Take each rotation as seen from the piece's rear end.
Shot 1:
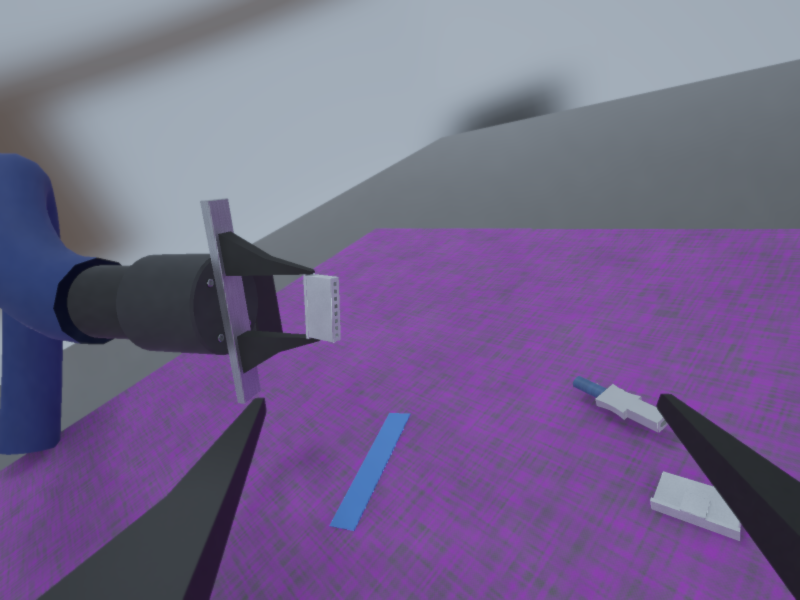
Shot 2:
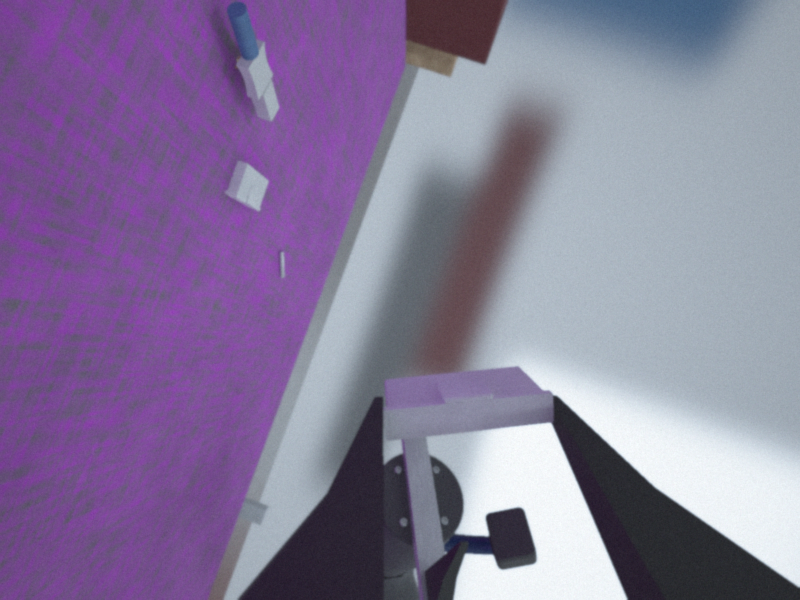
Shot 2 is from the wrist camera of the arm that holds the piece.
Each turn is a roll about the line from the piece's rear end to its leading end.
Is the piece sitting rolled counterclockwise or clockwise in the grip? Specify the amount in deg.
counterclockwise, 5°
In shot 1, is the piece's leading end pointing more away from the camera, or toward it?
toward
